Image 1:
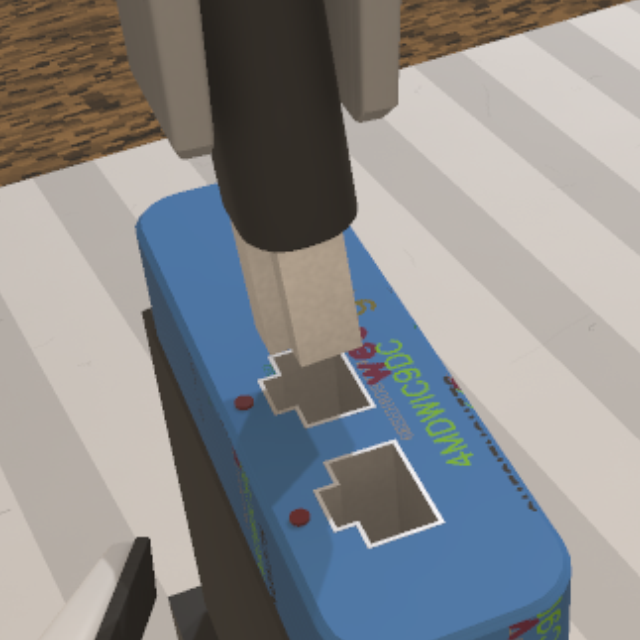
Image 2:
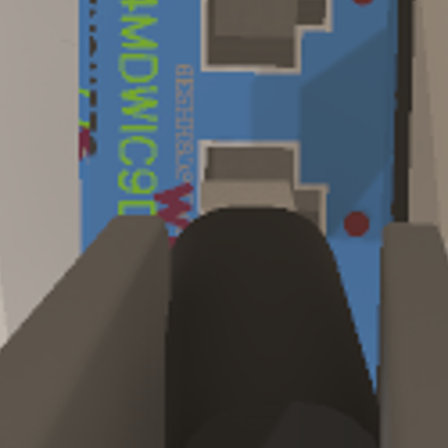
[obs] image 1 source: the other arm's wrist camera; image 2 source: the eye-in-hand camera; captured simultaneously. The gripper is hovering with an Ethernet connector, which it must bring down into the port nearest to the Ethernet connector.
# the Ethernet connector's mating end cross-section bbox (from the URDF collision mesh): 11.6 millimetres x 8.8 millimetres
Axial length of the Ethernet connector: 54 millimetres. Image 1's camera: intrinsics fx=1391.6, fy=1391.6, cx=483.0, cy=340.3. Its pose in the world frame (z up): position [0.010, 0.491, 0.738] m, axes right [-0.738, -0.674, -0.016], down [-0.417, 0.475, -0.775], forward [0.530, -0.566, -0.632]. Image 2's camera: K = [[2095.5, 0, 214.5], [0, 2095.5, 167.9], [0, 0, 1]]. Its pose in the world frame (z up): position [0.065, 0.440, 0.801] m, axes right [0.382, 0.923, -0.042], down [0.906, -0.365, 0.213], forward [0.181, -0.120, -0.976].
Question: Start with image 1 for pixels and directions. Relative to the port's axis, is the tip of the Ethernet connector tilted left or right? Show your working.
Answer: Tip at (313, 326)
30 mm back along its center line: (262, 71)
If it were straight, that would be at (282, 66)
The difference has a component of 21.1 px left
At about 11.18 px/mm, that's 21.1 / 11.18 = 1.9 mm
Its tail end leans asin(1.9 / 30) = 4° that way, so its tip points right
So: Right
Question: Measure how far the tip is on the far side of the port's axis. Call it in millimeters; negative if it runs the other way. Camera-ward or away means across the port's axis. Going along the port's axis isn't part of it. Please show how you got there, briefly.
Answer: Image 1: tip at (313, 326), port at (320, 381)
Image 2: tip at (242, 254), port at (248, 221)
Let g be the gap along the axis, d the offset away from image 1's camera, and s the offset to the right in image 1
s ≈ 0.0 mm
In image 1 it looks 5.8 mm out along the axis: 0.76 g + 0.65 d = 5.8
In image 2 it looks 2.6 mm out along the axis: 0.24 g + 0.96 d - 0.16 s = 2.6
Solving: g = 6.8 mm, d = 1.0 mm
So: 1.0
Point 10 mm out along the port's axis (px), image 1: (311, 307)
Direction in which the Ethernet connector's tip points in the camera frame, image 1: [0.08, 0.76, 0.65]
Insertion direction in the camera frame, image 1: [0.02, 0.78, 0.63]
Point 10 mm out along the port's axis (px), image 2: (244, 253)
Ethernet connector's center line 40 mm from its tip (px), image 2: (267, 438)
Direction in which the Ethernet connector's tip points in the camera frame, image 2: [-0.02, -0.22, 0.98]
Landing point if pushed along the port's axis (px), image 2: (245, 233)
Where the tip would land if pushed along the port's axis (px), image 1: (319, 375)
